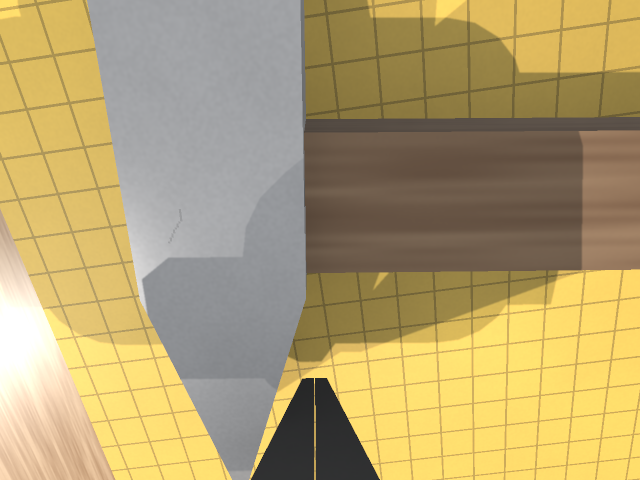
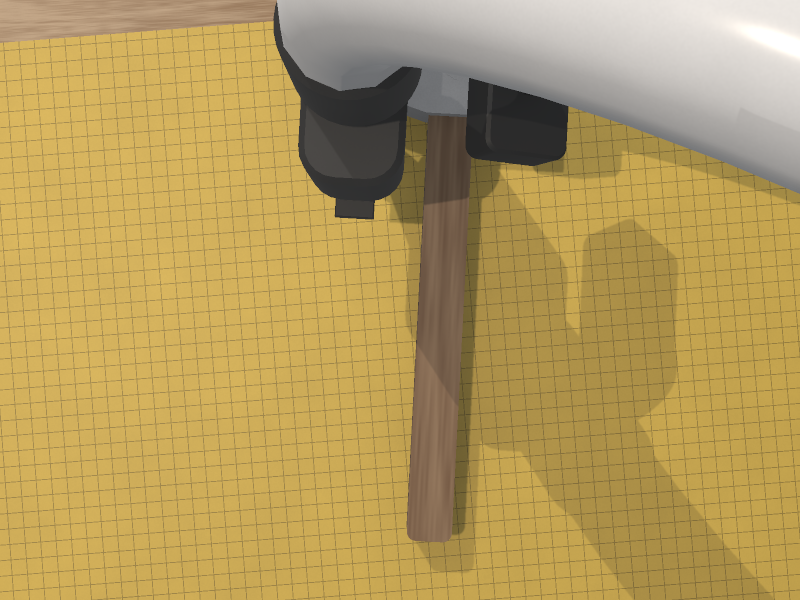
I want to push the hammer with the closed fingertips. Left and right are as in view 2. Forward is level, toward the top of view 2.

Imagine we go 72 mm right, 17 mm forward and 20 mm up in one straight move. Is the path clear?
No.
